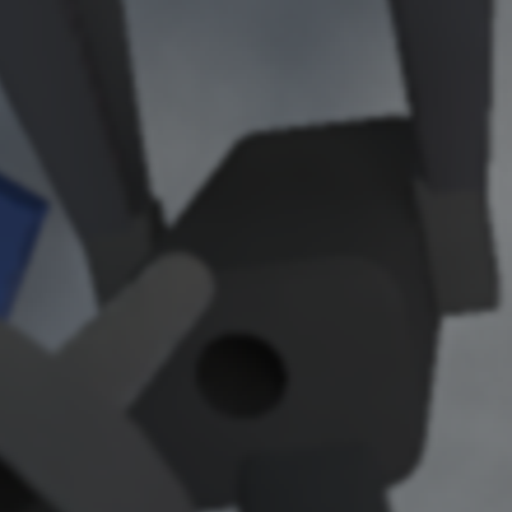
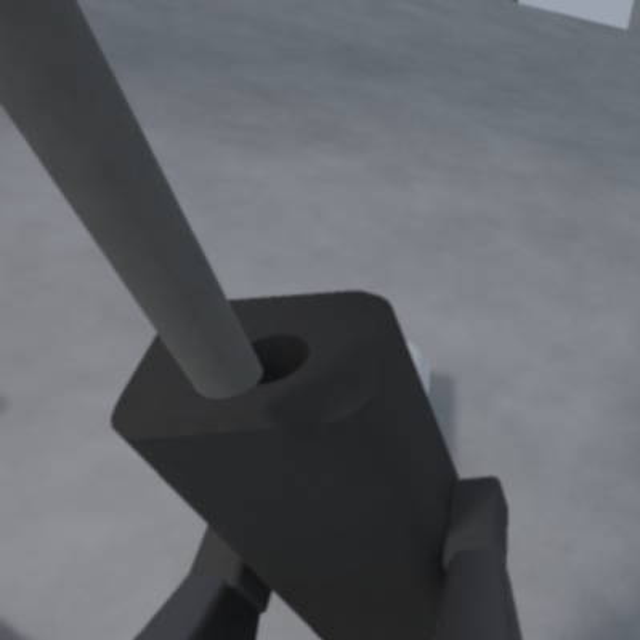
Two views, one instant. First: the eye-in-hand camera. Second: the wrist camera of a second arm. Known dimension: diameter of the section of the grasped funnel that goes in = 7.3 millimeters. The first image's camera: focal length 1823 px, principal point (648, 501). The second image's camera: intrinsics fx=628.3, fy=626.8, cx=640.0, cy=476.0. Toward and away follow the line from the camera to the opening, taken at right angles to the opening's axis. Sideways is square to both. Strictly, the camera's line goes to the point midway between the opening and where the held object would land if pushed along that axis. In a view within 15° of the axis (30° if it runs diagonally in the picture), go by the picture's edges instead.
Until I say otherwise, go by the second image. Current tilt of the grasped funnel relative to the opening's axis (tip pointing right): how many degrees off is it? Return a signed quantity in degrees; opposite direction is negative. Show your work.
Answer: Tip at (229, 377)
20 mm back along its center line: (104, 165)
If it were straight, that would be at (79, 166)
The difference has a component of 22.0 px right
At about 16.25 px/mm, that's 22.0 / 16.25 = 1.4 mm
Its tail end leans asin(1.4 / 20) = 4° that way, so its tip points left
Final answer: -4
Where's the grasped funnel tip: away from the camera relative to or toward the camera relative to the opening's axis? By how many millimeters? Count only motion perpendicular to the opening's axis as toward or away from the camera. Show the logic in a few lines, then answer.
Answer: The second image: tip at (229, 377), opening at (269, 358)
The first image: tip at (180, 284), opening at (241, 376)
Let g be the gap along the axis, d the offset away from the second image's camera, and s the offset to the right in the second image
s ≈ -4.2 mm
In the second image it looks -0.1 mm out along the axis: 0.83 g + 0.56 d + 0.02 s = -0.1
In the first image it looks -8.1 mm across the axis (right is positive): 0.92 d - 0.39 s = -8.1
Solving: g = 7.1 mm, d = -10.6 mm
Final answer: toward, 10.6 mm
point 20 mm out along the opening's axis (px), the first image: (208, 447)
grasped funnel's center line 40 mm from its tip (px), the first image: (36, 438)
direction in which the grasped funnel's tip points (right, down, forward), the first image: [0.01, -0.37, 0.93]
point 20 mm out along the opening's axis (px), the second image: (163, 188)
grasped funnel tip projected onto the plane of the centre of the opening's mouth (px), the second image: (264, 427)
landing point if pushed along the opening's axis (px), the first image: (193, 265)
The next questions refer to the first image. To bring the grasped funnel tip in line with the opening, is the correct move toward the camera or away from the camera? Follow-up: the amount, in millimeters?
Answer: away, 7.4 mm
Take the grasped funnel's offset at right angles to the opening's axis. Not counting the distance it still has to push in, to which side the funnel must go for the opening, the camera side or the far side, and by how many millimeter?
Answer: To the far side, 7.4 mm.
